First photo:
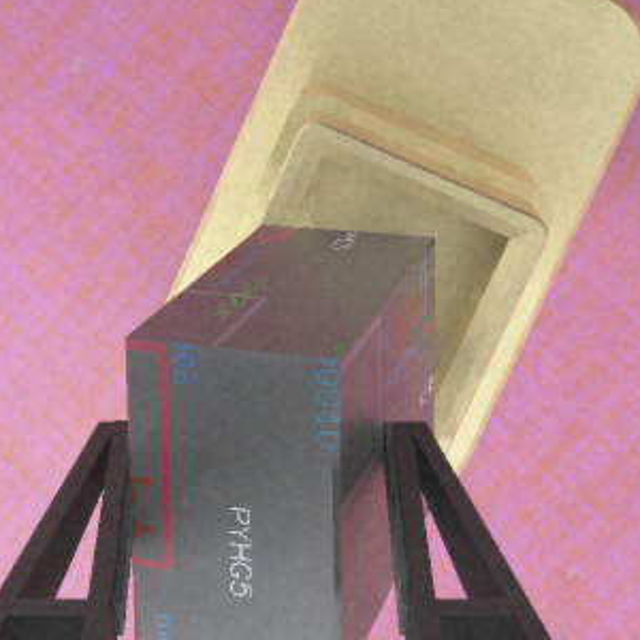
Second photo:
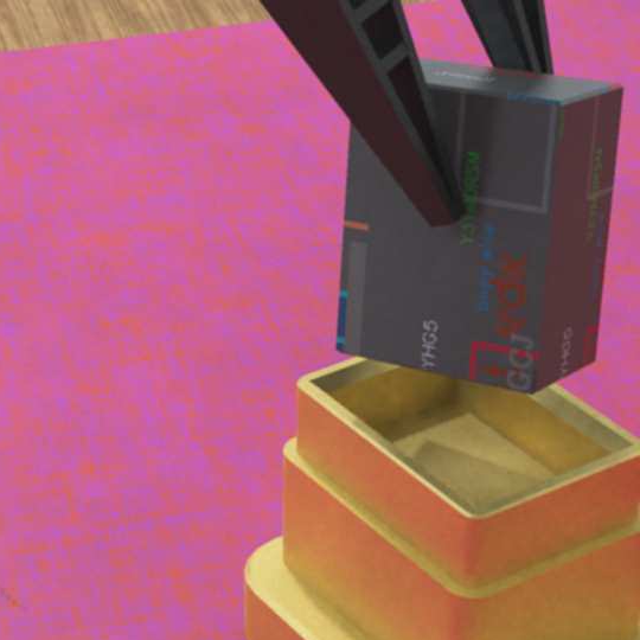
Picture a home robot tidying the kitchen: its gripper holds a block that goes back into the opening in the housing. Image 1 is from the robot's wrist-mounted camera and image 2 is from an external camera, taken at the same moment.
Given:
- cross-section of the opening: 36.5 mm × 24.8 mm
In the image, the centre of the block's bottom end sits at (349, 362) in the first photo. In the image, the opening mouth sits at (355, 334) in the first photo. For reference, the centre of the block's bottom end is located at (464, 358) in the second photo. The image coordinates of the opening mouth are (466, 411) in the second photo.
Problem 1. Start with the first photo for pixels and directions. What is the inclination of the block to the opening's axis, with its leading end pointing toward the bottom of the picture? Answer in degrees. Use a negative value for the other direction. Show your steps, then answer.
Leading end at (349, 362)
30 mm back along its center line: (269, 466)
If it were straight, that would be at (344, 442)
The difference has a component of 29.3 px toward the bottom of the picture
At about 10.0 px/mm, that's 29.3 / 10.0 = 2.9 mm
Its tail end leans asin(2.9 / 30) = 6° that way, so its leading end points toward the top of the picture
=> -6
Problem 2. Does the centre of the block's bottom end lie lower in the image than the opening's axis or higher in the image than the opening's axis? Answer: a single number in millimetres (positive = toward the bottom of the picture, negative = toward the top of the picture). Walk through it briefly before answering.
Leading end at (349, 362), opening at (355, 334)
Gap along the axis ≈ 8.6 mm
Pushed straight in, it lands at (350, 344)
Its miss has a component of 9.4 px toward the bottom of the picture
Scale that way ≈ 8.07 px/mm
Offset = 9.4 / 8.07 = 1.2 mm
=> 1.2
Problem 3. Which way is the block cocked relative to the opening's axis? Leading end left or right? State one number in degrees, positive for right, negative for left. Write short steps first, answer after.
Leading end at (349, 362)
30 mm back along its center line: (269, 466)
If it were straight, that would be at (344, 442)
The difference has a component of 75.5 px left
At about 10.28 px/mm, that's 75.5 / 10.28 = 7.3 mm
Its tail end leans asin(7.3 / 30) = 14° that way, so its leading end points right
=> 14
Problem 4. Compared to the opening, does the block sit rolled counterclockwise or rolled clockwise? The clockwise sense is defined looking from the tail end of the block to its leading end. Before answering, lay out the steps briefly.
Across its leading end, its midline runs from (270, 354) to (430, 370)
Matched to the opening, that would run from (276, 324) to (423, 401)
So it's rolled about 23° counterclockwise
=> counterclockwise
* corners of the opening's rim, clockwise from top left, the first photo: (322, 157), (511, 241), (387, 508), (202, 426)
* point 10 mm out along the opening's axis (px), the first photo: (354, 355)
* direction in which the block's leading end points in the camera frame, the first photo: [0.30, -0.20, 0.93]
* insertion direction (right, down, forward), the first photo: [0.06, -0.11, 0.99]
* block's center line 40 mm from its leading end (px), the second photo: (487, 87)
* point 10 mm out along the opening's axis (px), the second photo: (470, 354)
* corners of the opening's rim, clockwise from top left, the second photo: (326, 382), (456, 335), (614, 442), (478, 497)
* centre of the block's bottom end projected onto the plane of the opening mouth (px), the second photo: (461, 407)
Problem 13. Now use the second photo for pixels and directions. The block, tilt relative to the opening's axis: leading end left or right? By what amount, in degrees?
left, 1°
